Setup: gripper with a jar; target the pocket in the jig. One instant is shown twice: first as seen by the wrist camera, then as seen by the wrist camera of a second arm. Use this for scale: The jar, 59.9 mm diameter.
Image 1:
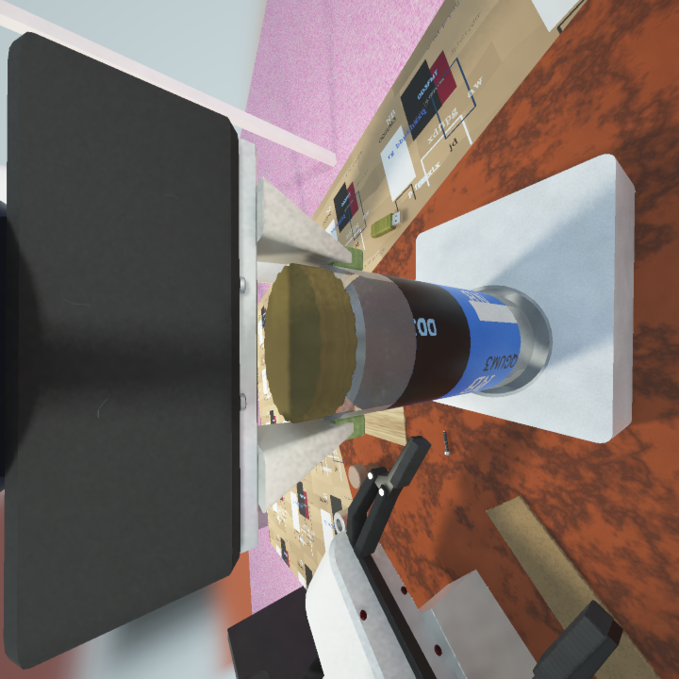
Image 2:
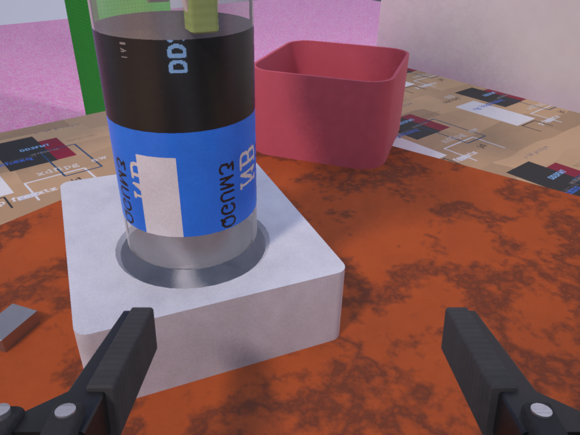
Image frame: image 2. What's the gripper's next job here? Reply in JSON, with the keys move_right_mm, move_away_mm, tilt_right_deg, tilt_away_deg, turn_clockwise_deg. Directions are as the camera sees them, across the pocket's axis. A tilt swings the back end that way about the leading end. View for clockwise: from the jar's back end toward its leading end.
{"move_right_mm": 0.0, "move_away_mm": 0.0, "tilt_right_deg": 0, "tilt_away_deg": 0, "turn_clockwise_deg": 0}
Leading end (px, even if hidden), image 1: (480,341)
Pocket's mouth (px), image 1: (483,341)
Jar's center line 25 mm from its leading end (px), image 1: (457,341)
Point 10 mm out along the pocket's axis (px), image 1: (475,341)
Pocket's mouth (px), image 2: (194,241)
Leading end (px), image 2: (193,234)
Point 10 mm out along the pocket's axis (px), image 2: (192,223)
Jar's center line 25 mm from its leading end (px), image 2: (189,187)
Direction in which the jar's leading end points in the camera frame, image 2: [-0.02, 0.86, 0.51]
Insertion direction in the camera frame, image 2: [-0.02, 0.86, 0.51]
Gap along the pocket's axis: 3.8 mm
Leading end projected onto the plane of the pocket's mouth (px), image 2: (194,241)
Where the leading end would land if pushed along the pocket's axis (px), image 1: (483,341)
